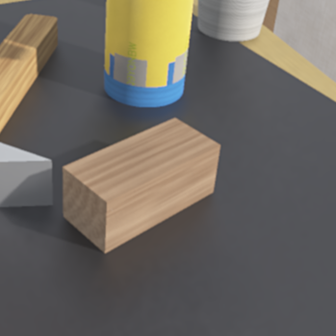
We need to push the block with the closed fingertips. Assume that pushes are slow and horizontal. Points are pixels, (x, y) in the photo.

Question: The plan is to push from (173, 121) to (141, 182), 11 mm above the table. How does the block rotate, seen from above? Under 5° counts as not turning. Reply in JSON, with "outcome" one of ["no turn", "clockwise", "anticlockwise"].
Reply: {"outcome": "clockwise"}
